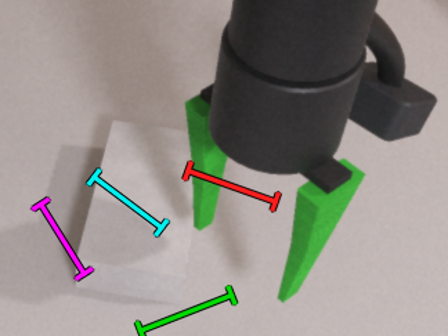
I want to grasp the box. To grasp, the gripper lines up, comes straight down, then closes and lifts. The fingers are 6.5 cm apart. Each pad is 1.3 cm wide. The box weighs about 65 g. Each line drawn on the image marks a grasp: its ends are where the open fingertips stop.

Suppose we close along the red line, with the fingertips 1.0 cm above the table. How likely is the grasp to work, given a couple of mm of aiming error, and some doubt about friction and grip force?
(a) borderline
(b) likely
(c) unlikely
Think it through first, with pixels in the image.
Open fingertips: [188, 170] and [275, 201]
Way in: a finger hits the box at [183, 155].
Answer: c
